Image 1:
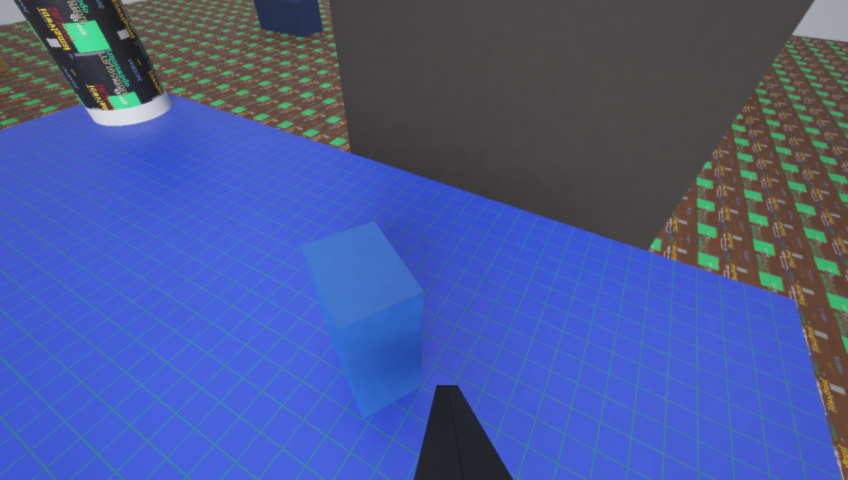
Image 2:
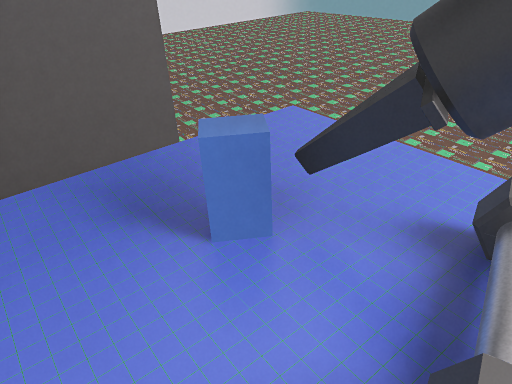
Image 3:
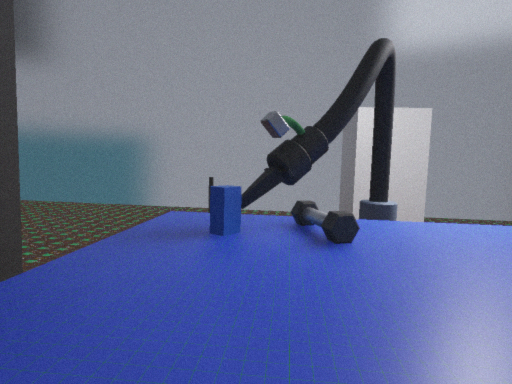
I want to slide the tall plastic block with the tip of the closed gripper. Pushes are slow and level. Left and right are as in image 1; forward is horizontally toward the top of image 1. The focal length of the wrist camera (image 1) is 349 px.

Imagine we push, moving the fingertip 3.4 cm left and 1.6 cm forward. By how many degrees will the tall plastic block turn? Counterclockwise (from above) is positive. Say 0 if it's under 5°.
-25

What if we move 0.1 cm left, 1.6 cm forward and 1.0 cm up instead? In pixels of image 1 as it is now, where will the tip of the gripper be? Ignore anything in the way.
(442, 348)
